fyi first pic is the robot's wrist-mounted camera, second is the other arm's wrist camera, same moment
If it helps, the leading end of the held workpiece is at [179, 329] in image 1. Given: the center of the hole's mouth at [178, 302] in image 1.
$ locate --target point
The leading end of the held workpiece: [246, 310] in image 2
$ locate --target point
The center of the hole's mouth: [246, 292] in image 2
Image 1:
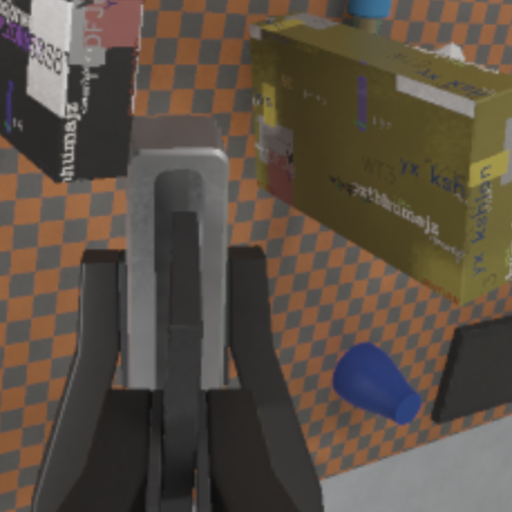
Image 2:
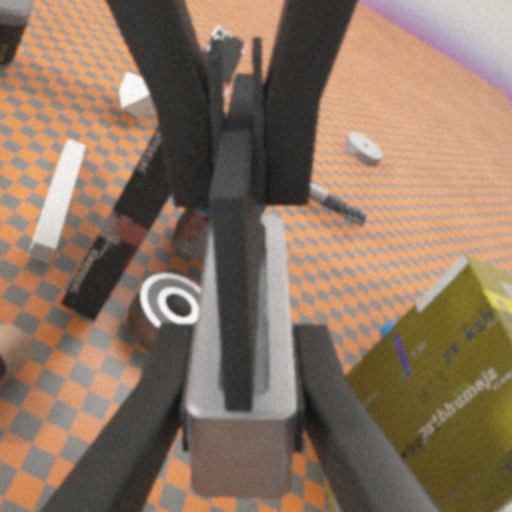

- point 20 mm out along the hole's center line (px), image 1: [181, 346]
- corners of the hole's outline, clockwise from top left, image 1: [154, 169], [204, 169], [200, 421], [155, 422]
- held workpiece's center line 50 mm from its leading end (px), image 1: [178, 462]
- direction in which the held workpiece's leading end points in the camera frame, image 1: [0.00, -0.33, 0.94]
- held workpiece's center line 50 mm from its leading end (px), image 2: [239, 136]
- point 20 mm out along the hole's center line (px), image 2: [246, 231]
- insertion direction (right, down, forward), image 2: [0.00, 0.89, 0.46]
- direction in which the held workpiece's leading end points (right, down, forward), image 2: [0.04, 0.89, 0.46]
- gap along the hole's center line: 0.3 mm
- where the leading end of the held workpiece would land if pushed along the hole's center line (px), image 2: [246, 311]
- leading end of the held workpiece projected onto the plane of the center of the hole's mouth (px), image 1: [179, 329]

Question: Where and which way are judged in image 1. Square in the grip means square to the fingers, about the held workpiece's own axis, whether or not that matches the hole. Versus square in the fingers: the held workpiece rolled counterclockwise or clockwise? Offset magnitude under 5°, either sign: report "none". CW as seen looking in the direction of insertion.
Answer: none

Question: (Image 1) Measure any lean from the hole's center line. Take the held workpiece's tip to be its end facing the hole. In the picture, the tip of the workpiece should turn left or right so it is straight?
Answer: left

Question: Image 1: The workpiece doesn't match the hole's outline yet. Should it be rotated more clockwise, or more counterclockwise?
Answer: It should be rotated more counterclockwise.

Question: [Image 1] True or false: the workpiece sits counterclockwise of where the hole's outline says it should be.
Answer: False.

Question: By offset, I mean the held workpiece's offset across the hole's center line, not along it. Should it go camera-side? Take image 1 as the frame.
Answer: Yes.

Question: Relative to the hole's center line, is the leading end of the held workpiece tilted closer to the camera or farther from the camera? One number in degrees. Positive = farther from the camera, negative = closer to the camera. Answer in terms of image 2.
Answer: 0
